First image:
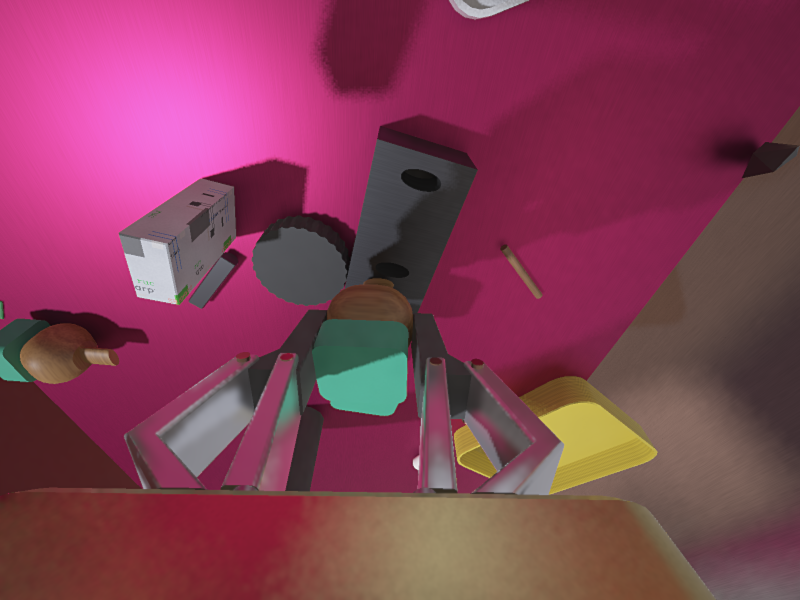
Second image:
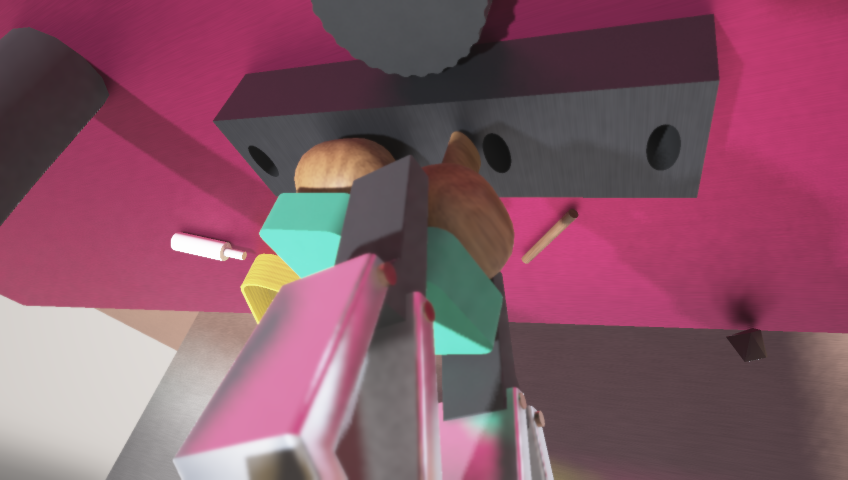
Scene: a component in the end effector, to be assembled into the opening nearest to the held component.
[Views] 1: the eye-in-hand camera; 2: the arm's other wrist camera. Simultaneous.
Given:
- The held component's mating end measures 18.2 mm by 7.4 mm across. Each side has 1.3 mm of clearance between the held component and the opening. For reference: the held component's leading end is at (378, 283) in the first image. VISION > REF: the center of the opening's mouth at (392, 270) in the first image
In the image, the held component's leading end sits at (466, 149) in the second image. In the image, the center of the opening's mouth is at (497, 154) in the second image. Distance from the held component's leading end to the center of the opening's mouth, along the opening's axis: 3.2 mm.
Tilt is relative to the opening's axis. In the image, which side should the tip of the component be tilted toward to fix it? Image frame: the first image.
Left
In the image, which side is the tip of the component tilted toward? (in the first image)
Right
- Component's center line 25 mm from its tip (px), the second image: (450, 199)
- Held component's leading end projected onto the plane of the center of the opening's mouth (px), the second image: (468, 142)
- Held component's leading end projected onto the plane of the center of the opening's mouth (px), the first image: (378, 280)
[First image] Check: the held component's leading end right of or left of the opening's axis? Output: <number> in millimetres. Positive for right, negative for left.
-8.0
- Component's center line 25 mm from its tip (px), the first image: (373, 309)
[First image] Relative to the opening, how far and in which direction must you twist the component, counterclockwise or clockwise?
Twist it 15.7° clockwise.
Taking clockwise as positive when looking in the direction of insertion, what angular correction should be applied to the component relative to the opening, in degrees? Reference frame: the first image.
15.7°
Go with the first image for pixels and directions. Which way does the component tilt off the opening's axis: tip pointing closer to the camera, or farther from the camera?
Farther
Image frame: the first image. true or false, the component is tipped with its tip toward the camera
false
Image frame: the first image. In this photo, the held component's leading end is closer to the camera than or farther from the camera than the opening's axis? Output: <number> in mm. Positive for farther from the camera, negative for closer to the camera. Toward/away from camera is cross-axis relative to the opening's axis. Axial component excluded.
7.9
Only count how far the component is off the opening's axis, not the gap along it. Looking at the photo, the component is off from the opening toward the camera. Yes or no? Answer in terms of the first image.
No
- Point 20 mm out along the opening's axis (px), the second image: (486, 196)
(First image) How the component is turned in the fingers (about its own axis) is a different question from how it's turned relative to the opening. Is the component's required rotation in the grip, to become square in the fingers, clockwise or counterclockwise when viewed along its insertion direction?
Clockwise
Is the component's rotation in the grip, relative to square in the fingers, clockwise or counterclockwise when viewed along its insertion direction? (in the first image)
Counterclockwise
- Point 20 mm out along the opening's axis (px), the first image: (392, 290)
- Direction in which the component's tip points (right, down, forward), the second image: [0.26, -0.78, 0.57]
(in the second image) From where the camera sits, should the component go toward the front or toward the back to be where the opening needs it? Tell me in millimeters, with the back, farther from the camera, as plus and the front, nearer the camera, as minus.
+2.0 mm
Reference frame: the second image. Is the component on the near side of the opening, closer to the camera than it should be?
Yes
